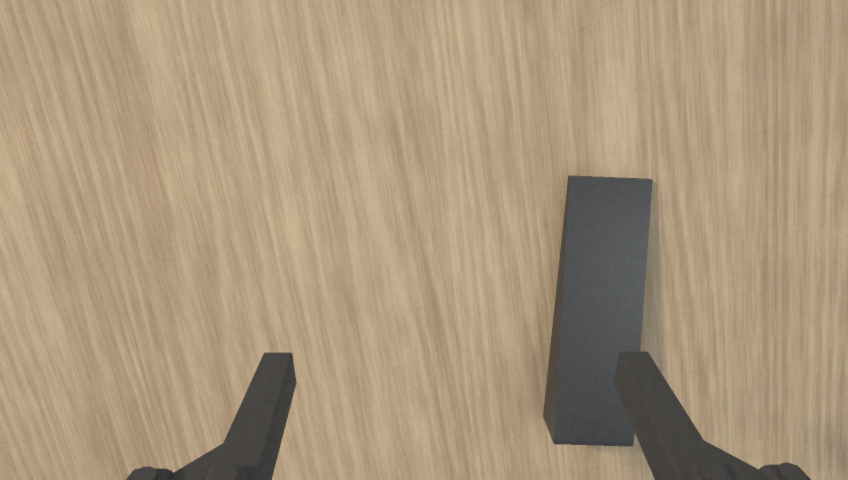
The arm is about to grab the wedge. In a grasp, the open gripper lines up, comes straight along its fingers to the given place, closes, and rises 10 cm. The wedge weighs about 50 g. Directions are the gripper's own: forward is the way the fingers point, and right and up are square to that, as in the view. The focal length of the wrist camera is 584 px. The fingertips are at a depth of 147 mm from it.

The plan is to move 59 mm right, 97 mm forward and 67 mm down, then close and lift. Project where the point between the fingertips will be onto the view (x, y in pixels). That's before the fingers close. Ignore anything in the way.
[567, 336]

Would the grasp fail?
No

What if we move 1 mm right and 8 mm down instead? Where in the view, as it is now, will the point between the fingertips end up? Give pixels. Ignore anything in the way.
[459, 390]

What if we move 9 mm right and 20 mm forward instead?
[484, 320]

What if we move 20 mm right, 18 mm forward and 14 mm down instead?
[518, 360]

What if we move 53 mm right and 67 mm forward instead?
[595, 237]

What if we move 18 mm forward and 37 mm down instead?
[448, 421]

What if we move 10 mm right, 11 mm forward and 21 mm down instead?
[485, 395]
